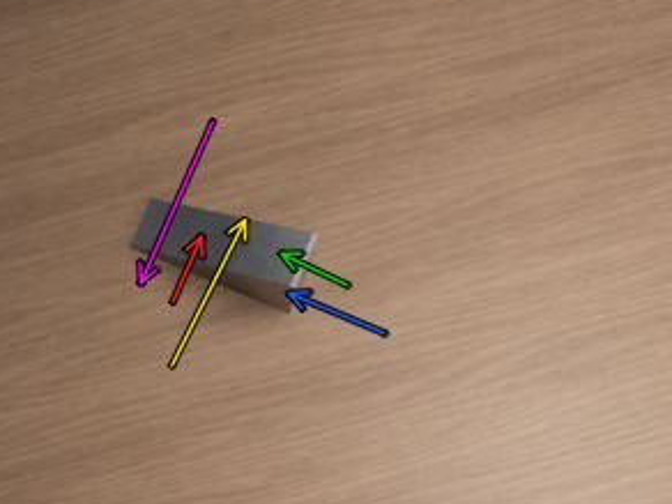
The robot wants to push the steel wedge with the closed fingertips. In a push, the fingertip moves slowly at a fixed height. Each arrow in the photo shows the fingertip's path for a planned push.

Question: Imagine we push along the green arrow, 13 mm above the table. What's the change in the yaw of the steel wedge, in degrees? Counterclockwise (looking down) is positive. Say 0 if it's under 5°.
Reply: 8
